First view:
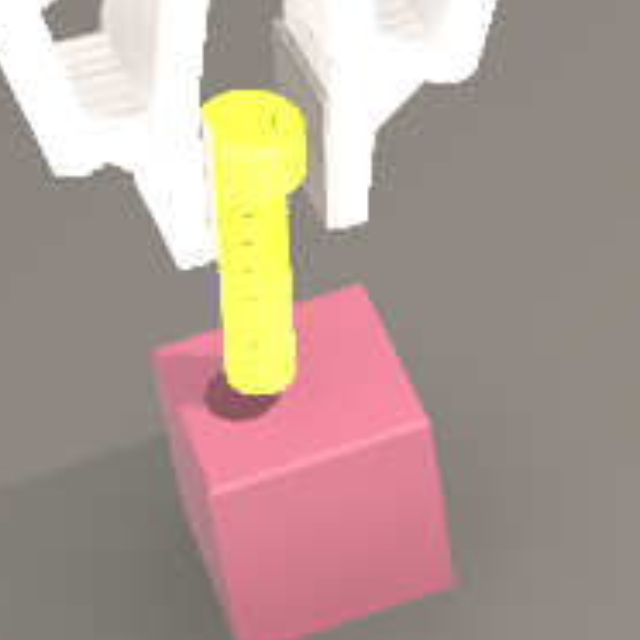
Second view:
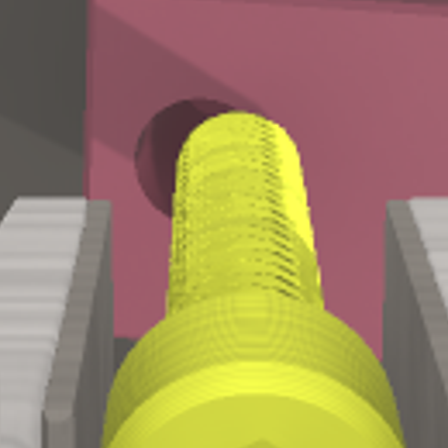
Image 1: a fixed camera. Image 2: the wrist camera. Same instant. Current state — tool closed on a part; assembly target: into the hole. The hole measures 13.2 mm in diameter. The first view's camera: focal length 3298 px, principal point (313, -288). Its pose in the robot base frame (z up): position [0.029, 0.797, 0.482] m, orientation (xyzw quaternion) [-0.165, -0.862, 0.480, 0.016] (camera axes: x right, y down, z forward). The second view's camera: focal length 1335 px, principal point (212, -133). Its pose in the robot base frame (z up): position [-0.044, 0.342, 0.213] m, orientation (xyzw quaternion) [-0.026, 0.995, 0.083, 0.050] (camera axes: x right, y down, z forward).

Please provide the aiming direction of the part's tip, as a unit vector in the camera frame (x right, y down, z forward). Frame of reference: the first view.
[0.03, 0.86, 0.51]
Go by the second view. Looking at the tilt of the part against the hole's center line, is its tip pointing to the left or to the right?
left
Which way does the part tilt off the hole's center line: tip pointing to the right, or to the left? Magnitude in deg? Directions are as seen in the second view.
left, 6°
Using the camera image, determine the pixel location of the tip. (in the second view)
(238, 168)
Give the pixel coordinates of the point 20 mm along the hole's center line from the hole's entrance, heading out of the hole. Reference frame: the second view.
(174, 254)
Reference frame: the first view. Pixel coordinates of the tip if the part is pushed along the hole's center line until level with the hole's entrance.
(262, 382)
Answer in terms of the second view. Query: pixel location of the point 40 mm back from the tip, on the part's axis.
(249, 399)
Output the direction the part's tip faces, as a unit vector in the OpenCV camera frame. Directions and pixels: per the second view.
[0.00, -0.16, 0.99]
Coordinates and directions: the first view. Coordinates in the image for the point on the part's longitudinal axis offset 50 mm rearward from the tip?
(247, 135)
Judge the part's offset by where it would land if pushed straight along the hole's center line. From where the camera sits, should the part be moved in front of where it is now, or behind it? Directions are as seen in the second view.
behind
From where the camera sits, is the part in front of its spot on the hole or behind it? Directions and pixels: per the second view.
in front
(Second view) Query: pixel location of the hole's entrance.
(201, 163)
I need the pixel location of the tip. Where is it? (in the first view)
(260, 372)
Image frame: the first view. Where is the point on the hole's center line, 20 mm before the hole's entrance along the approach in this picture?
(225, 304)
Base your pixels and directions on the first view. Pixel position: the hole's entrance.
(242, 392)
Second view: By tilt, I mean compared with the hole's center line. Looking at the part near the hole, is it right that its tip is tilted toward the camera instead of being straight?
No
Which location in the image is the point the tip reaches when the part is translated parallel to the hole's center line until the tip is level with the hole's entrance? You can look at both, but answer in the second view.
(240, 159)
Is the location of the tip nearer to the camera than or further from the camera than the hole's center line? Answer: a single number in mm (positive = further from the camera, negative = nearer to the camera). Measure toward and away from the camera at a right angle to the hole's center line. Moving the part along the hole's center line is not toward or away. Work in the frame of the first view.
+1.3
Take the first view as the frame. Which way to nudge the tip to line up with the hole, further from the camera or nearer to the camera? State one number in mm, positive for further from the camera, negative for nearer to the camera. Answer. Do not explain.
-1.3
